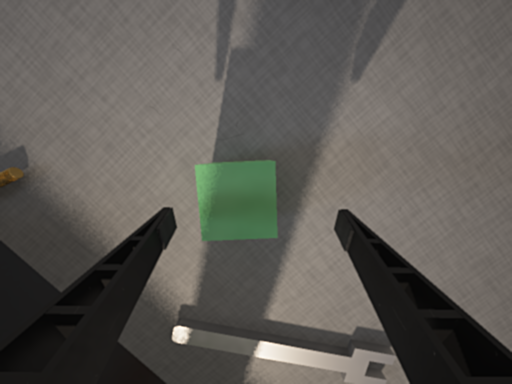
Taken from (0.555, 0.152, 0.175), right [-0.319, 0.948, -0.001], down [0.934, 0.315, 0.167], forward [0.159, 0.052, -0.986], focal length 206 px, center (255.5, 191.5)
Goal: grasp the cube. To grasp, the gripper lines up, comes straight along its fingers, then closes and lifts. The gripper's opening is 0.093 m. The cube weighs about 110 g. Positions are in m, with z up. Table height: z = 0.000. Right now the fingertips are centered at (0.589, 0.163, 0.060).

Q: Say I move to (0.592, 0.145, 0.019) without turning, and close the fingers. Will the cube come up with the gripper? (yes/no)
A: yes

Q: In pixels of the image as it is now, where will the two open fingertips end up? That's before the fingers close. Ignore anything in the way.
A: (172, 199) and (292, 200)
